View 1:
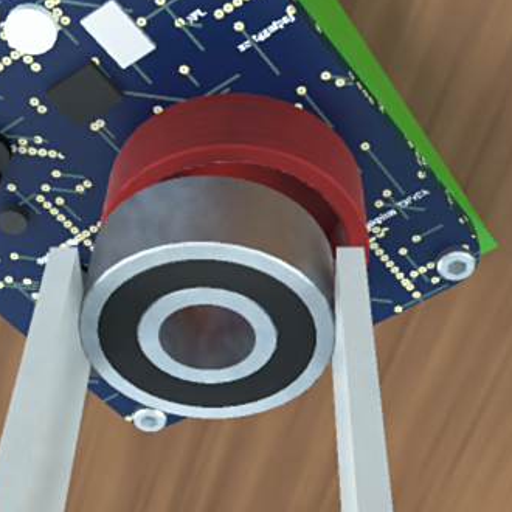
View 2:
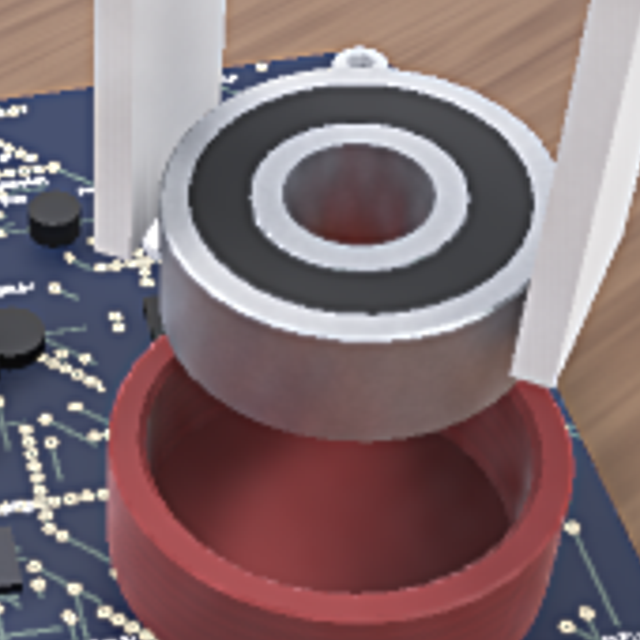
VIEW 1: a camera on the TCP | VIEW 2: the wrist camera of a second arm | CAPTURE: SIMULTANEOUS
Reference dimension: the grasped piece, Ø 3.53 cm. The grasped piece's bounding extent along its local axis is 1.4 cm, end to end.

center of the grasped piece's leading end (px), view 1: x=212, y=268
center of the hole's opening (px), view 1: x=233, y=256
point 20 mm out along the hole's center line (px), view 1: x=229, y=348
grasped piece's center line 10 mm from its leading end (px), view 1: x=208, y=318
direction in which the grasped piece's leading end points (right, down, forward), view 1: [0.01, -0.61, 0.79]
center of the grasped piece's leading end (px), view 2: x=348, y=298
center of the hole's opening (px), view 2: x=336, y=438
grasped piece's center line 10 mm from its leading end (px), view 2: x=355, y=222
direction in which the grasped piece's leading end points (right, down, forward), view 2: [0.13, 0.65, 0.75]
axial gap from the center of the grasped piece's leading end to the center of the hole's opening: 11 mm
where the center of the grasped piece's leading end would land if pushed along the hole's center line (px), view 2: x=338, y=379
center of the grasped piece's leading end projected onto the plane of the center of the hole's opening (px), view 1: x=216, y=220

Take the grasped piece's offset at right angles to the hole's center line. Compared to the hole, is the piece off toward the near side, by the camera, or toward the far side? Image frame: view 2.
Toward the far side, 8 mm.

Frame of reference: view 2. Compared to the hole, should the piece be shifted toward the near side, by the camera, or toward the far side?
Toward the near side, 8 mm.

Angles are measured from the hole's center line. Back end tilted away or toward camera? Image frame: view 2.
toward

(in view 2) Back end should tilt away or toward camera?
away

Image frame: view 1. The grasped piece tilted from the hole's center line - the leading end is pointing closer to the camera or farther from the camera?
closer

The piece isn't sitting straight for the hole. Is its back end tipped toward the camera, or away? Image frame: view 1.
Away

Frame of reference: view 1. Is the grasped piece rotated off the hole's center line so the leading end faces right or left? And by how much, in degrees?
right, 1 degree

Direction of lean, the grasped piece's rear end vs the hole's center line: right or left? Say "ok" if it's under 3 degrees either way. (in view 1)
ok
